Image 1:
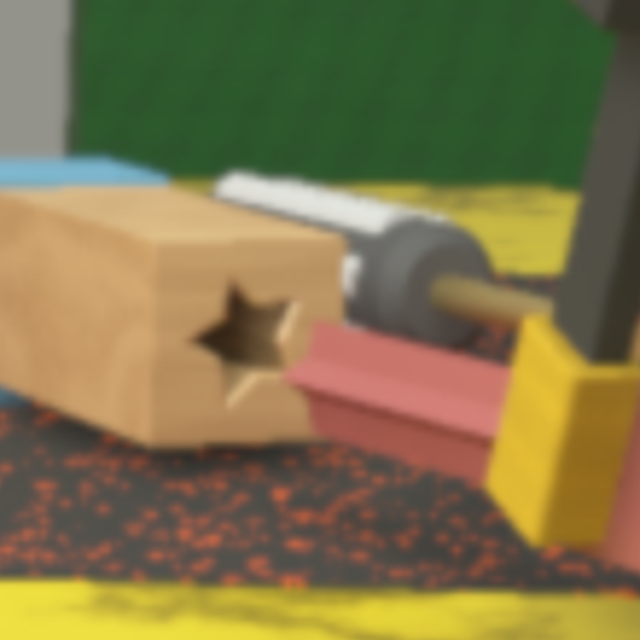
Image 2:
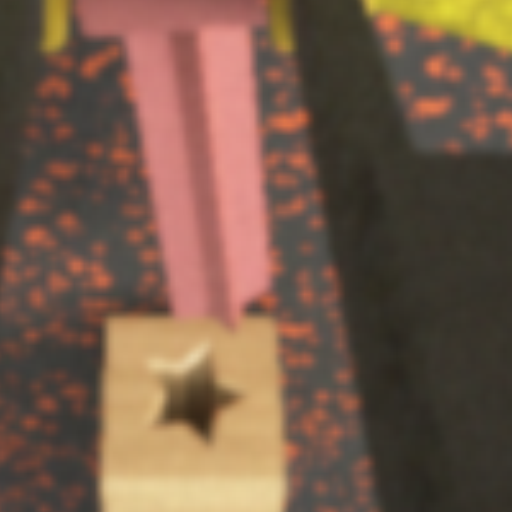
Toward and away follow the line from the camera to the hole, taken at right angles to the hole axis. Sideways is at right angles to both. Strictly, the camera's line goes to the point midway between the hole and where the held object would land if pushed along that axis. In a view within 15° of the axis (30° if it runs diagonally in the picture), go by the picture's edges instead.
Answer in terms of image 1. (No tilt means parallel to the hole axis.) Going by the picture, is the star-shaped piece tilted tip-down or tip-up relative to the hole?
tip-down
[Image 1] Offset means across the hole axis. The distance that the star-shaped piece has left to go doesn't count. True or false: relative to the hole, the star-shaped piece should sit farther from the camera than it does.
True
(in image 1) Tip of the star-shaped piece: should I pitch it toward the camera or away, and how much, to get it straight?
Away, 5°
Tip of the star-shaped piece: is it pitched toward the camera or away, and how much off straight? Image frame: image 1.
Toward, 5°
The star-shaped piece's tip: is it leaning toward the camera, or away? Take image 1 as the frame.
toward
